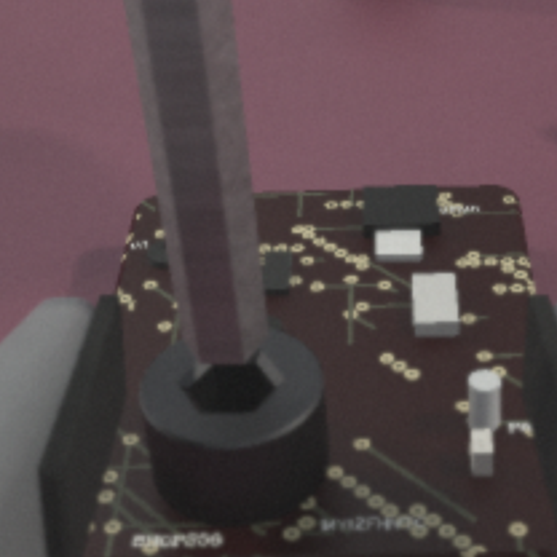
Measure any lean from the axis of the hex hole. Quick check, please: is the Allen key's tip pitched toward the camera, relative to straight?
No

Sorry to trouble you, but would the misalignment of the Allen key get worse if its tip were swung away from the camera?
Yes

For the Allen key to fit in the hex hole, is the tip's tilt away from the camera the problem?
Yes
